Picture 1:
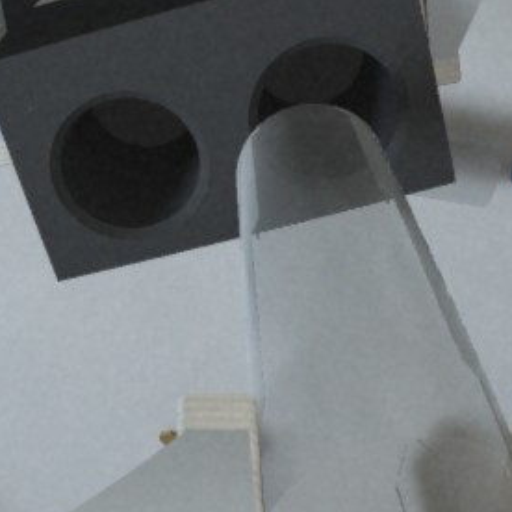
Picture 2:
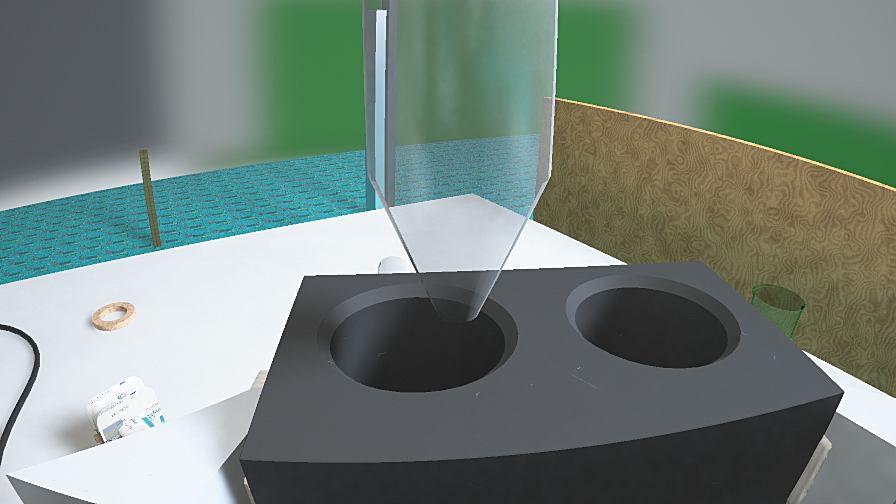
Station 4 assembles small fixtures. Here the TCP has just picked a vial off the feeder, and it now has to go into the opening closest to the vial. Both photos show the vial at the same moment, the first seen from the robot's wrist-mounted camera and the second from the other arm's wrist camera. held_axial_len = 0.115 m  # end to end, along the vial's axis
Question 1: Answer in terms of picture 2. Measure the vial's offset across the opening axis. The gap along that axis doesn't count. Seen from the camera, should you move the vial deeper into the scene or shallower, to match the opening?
Shallower

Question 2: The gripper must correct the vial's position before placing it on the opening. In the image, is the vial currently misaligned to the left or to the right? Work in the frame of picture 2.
To the right
